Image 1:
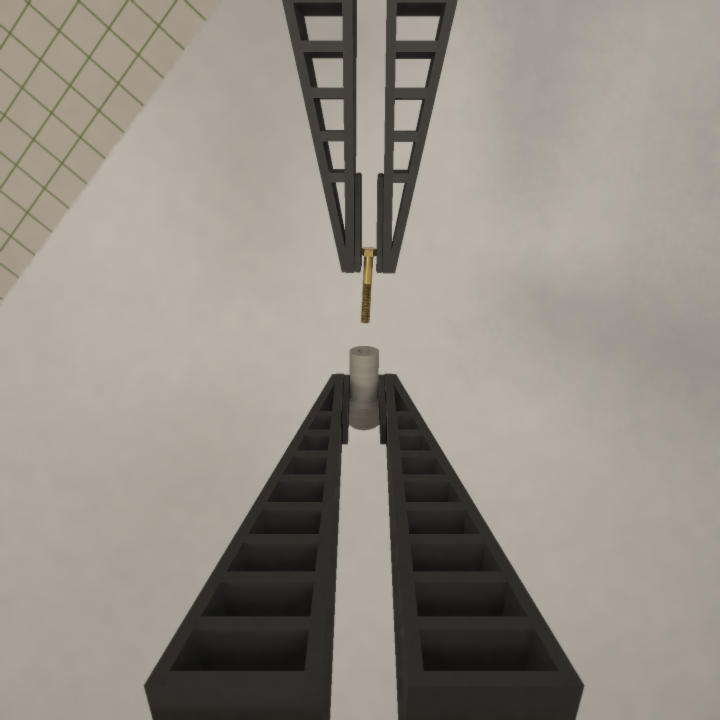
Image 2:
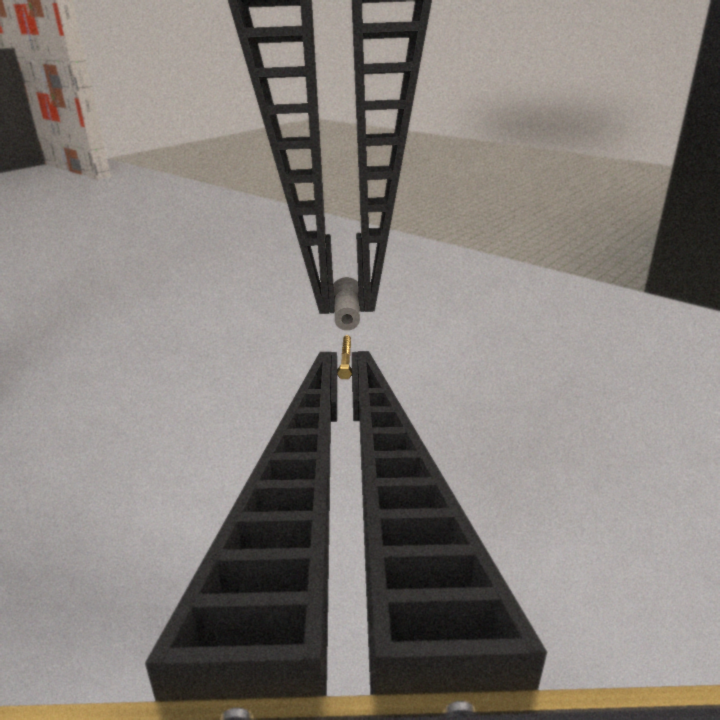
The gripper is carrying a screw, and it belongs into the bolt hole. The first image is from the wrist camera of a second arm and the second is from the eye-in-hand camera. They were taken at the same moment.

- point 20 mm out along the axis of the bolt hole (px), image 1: [364, 290]
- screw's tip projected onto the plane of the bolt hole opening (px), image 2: [346, 327]
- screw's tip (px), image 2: [347, 338]
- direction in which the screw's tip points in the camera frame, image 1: [-0.05, 0.93, 0.36]
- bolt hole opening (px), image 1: [364, 350]
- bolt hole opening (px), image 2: [347, 319]
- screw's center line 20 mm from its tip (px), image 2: [344, 367]
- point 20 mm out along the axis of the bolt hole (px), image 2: [347, 346]
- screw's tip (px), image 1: [365, 322]
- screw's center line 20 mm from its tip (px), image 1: [368, 260]
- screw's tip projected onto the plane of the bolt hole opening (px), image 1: [365, 347]

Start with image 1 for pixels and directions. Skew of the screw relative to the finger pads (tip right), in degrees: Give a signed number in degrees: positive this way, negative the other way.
-3

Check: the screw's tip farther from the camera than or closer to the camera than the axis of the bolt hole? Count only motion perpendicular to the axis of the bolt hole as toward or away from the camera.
farther

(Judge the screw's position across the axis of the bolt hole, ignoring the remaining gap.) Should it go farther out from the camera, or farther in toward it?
Farther in toward the camera, 3.3 mm.

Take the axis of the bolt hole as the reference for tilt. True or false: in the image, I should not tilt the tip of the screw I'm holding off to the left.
True

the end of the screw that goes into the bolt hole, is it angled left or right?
left
